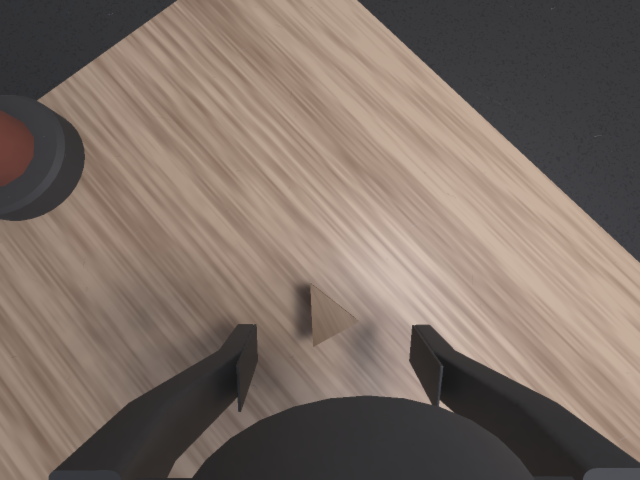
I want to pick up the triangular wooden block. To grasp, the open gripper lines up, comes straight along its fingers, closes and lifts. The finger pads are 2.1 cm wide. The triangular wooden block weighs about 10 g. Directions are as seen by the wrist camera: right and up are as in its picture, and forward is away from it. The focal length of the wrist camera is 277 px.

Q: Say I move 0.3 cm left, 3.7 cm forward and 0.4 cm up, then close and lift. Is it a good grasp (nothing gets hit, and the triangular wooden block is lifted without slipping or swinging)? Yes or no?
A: Yes
